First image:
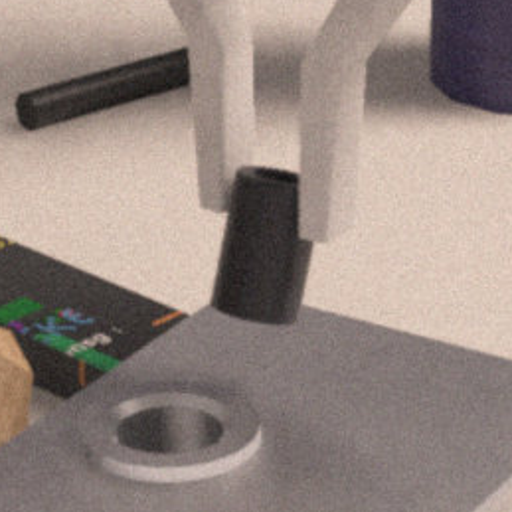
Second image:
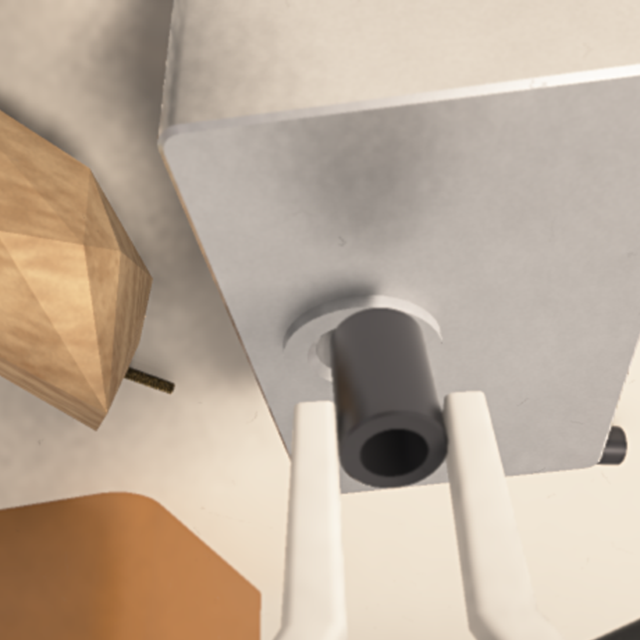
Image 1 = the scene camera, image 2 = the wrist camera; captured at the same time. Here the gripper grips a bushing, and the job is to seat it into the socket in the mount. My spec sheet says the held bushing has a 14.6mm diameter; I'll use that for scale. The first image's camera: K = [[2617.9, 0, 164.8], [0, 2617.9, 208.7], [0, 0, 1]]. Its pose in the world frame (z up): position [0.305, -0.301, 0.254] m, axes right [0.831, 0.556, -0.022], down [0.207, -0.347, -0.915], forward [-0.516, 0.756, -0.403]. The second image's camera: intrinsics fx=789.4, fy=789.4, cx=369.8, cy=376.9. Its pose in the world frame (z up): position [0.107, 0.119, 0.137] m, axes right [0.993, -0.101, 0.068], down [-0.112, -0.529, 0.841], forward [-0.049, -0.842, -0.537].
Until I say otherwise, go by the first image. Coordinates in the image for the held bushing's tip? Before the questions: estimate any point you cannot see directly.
(254, 311)

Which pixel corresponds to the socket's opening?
(169, 422)

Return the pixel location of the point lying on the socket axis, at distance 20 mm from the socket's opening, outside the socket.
(166, 308)

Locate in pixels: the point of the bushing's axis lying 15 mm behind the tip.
(272, 222)

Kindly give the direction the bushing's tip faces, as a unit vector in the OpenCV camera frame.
[-0.18, 0.96, 0.20]

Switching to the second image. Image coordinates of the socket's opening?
(363, 356)

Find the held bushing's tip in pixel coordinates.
(377, 346)

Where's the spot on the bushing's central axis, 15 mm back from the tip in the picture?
(387, 414)

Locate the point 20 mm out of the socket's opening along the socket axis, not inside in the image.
(370, 454)

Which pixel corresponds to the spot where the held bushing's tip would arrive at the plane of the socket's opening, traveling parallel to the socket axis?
(371, 284)

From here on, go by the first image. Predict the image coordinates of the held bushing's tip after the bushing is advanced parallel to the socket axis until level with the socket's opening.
(255, 378)

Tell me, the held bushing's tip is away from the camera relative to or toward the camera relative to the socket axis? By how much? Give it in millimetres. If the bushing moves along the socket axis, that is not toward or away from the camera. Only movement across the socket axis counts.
14.8 mm away

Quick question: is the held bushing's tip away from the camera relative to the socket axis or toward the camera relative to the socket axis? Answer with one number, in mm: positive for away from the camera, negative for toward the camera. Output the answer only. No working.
+14.8

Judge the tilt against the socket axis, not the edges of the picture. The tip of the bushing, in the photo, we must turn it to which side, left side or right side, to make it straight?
right

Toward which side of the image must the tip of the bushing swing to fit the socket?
Right

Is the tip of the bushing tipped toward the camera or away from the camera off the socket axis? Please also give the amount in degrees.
12° toward

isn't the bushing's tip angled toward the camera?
yes

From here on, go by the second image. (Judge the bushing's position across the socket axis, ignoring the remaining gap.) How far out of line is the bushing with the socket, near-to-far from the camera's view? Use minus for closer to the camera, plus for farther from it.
-20.1 mm

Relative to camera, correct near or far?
Far

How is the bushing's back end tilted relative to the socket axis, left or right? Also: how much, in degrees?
2° right

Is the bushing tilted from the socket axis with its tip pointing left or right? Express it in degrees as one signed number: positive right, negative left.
-2
